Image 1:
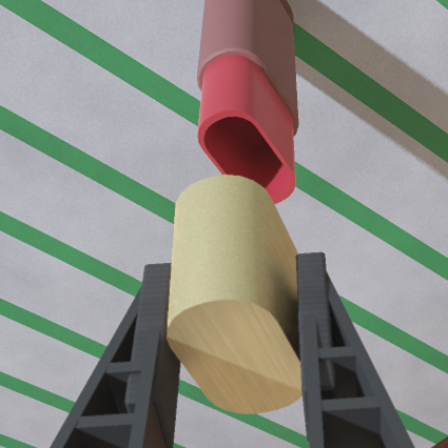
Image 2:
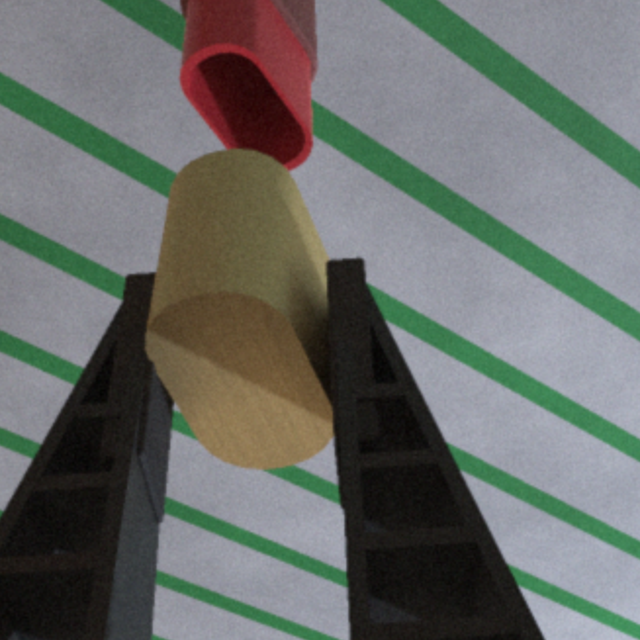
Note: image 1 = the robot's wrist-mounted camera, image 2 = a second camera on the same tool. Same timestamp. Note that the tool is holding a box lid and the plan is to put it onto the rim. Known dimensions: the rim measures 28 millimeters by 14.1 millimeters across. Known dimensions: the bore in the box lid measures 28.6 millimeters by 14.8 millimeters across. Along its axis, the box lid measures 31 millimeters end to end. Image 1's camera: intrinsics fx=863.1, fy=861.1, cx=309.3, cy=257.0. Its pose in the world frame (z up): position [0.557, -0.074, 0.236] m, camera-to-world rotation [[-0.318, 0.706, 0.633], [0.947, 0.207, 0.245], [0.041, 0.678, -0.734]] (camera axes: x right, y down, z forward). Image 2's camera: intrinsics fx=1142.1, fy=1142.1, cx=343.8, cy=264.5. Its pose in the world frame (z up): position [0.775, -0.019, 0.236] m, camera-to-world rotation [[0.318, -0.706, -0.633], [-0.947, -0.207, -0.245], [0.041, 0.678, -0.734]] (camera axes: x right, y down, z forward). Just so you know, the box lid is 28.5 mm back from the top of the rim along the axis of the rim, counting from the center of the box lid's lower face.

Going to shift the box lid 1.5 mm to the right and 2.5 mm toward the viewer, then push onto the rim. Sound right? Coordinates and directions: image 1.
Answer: Not yet. That move goes the wrong way. Swing the box lid's tail end 3° toward the viewer, pivoting on its leading end. Roll it 11° anticlockwise, as seen from its tail end. Shift the box lid 1.5 mm to the right and 2.5 mm away from the viewer. Then guide it straight on.

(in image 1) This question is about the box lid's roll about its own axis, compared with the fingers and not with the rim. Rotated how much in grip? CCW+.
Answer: +15°

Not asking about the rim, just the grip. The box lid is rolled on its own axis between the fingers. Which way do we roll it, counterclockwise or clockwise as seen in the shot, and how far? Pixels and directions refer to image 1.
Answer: Clockwise, 15°
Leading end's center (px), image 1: [239, 236]
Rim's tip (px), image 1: [248, 160]
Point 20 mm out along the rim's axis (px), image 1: [246, 218]
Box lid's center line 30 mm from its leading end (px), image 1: [240, 357]
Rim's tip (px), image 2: [248, 112]
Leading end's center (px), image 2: [253, 238]
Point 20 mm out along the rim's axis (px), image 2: [245, 188]
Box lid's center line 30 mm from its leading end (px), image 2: [243, 382]
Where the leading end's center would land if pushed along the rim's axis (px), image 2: [256, 125]
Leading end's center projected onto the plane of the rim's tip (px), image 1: [241, 151]

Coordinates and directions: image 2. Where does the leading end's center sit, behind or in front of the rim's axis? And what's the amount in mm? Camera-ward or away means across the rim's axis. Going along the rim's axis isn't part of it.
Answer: Behind, 2.4 mm

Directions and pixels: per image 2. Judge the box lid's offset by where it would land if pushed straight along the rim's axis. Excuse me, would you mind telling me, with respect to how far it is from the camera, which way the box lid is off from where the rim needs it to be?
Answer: Too far from the camera

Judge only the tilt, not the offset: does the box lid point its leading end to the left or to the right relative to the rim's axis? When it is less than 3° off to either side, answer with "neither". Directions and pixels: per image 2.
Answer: neither

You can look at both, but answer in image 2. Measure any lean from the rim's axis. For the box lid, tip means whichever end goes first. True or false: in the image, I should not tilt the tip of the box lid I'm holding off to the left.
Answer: False
